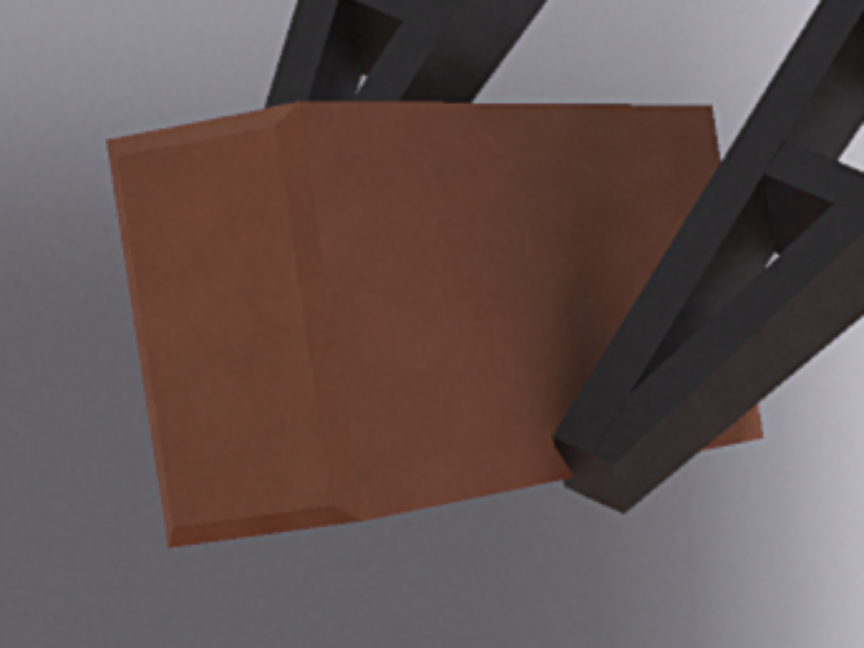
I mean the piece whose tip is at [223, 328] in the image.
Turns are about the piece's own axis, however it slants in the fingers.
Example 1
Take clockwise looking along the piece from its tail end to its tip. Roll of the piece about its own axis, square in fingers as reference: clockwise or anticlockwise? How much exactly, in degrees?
31° clockwise
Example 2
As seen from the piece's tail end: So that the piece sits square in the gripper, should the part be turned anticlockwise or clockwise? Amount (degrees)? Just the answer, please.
31° anticlockwise
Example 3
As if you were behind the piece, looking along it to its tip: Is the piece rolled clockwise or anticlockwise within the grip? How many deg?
31° clockwise
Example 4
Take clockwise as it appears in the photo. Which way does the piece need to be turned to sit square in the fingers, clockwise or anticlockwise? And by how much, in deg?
31° clockwise
